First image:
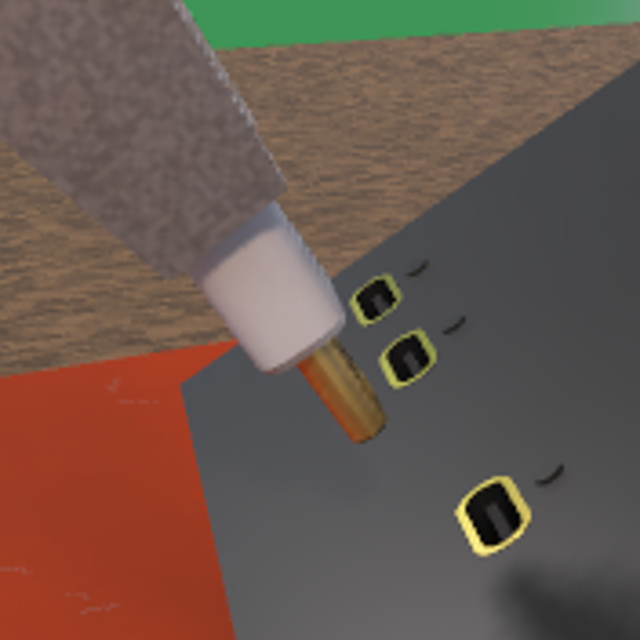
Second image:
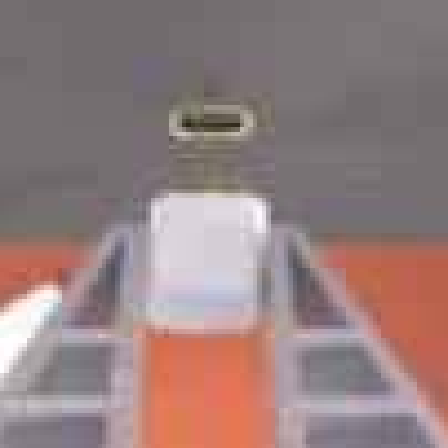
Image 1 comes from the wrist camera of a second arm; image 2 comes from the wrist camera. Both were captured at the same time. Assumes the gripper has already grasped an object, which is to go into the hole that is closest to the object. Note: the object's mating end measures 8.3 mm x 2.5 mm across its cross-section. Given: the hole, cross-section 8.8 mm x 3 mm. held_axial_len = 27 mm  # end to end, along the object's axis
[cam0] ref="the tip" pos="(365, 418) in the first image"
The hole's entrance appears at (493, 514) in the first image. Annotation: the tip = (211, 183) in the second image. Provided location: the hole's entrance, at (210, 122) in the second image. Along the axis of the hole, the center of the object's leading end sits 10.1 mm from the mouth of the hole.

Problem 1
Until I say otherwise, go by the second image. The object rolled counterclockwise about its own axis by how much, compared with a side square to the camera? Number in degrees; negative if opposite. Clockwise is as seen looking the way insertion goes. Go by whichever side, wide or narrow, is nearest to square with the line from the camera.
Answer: 3.1

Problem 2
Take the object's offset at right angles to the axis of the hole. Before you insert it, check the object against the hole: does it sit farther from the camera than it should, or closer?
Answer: Farther

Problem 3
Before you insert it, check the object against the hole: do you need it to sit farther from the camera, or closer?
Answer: Closer
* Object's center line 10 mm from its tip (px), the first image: (270, 286)
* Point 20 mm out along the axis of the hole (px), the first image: (309, 263)
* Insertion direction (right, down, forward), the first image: [0.53, 0.73, 0.43]
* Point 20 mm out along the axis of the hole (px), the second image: (211, 207)
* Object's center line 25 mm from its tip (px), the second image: (203, 301)
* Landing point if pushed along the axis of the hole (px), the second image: (210, 141)
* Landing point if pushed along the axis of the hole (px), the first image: (456, 540)
